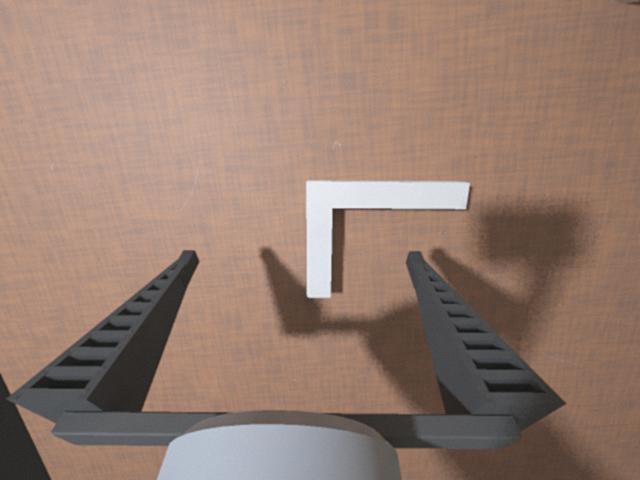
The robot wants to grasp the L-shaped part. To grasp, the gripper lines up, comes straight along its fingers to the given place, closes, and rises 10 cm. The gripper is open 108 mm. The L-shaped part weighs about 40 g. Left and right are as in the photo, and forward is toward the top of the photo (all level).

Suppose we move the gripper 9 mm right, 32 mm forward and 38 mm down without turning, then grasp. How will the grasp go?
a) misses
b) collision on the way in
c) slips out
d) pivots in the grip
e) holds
b

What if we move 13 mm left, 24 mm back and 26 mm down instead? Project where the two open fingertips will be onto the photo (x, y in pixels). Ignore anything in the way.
(200, 277) and (370, 278)

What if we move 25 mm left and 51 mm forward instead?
(132, 151) and (363, 152)
